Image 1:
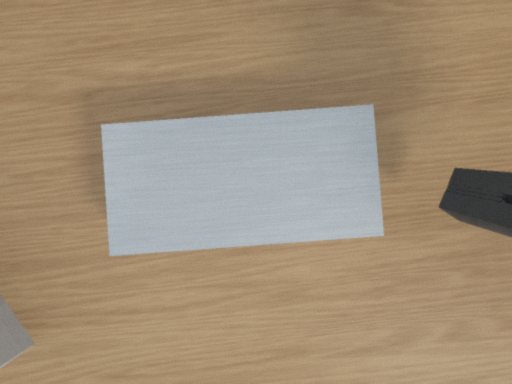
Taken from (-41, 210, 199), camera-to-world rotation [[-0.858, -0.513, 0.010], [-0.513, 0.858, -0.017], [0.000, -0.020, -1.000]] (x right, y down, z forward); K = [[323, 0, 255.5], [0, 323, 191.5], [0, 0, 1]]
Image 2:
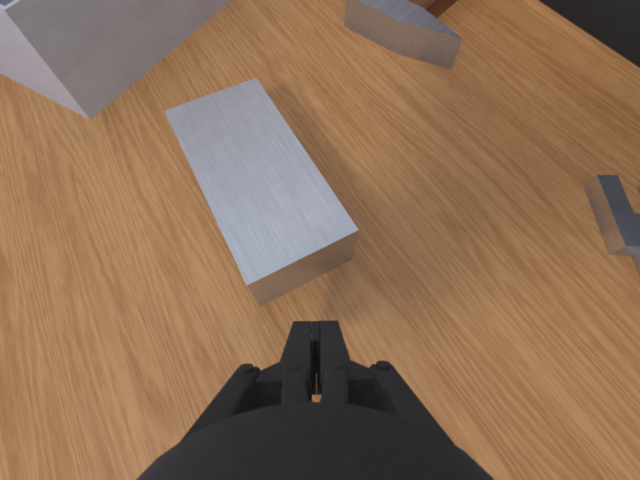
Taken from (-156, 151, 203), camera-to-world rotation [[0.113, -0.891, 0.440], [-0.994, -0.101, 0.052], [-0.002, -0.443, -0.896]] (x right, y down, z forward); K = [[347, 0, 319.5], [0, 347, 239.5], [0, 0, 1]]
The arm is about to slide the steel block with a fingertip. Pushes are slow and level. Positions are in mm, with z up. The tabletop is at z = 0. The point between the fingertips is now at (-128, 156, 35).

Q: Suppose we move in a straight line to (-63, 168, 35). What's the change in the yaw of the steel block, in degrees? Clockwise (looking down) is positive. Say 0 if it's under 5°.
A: -8

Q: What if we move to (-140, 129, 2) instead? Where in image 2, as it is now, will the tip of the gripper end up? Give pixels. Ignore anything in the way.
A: (364, 383)

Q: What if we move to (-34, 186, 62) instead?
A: (280, 146)

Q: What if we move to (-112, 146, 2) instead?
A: (338, 328)

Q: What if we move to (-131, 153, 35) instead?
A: (321, 352)
